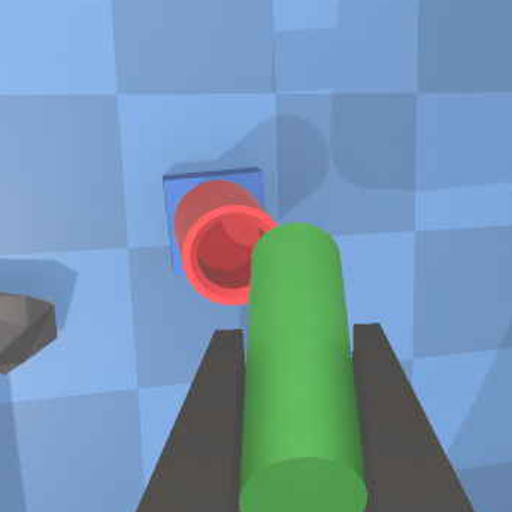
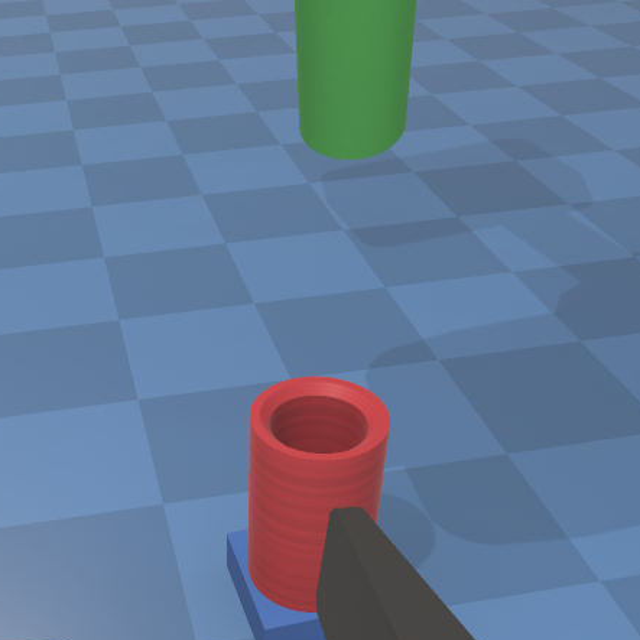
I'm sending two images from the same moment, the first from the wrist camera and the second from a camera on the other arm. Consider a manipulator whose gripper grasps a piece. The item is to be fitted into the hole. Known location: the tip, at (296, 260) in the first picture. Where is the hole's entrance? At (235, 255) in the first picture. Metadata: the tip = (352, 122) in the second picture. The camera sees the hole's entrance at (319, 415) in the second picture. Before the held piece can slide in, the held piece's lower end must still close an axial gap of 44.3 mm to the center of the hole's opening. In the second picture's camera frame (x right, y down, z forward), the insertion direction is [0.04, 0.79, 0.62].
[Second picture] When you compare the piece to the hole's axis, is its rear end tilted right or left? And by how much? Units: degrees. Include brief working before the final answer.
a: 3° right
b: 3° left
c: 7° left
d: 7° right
Tip at (352, 122)
10 mm back along its center line: (353, 62)
If it were straight, that would be at (358, 49)
The difference has a component of 3.6 px left
At about 7.56 px/mm, that's 3.6 / 7.56 = 0.5 mm
Its rear end leans asin(0.5 / 10) = 3° that way, so its tip points right
Final answer: b
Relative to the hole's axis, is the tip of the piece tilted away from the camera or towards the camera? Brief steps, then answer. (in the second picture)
If it were straight, the piece would be seen about 71° from end-on
It's seen about 49° from end-on
Its rear end leans 71 - 49 = 22° towards the camera, so its tip points away from the camera
Final answer: away
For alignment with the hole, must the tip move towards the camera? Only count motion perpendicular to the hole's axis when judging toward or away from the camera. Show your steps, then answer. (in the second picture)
The second picture: tip at (352, 122), hole at (319, 415)
The first picture: tip at (296, 260), hole at (235, 255)
Let g be the gap along the axis, d the offset away from the second picture's camera, and s the offset to the right in the second picture
s ≈ 1.5 mm
In the second picture it looks 42.0 mm out along the axis: 0.8 g + 0.6 d = 42.0
In the first picture it looks 5.2 mm out along the axis: 0.27 g - 0.7 d + 0.66 s = 5.2
Solving: g = 44.2 mm, d = 11.0 mm
Final answer: yes
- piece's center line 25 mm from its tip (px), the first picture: (299, 356)
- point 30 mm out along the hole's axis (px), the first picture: (255, 294)
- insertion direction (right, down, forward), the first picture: [-0.31, -0.23, 0.92]
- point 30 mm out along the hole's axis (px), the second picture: (331, 248)
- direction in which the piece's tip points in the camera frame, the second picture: [0.15, 0.51, 0.85]
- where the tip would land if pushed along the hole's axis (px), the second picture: (331, 378)
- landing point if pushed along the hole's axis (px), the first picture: (257, 211)
